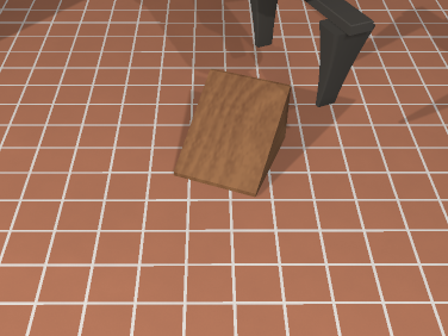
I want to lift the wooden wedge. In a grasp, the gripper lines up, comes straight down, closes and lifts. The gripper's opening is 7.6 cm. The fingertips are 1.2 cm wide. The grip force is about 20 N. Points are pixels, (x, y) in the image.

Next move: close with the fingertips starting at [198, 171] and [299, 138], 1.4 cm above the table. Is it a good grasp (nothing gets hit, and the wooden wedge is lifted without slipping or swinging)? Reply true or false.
false
